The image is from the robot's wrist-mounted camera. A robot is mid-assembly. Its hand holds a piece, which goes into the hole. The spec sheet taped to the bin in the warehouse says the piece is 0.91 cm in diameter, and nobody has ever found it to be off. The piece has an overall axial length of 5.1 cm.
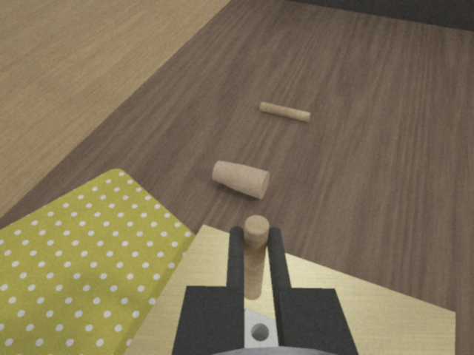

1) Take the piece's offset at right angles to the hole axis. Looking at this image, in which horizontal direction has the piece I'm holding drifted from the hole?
To the left.
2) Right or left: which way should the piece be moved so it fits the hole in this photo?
right
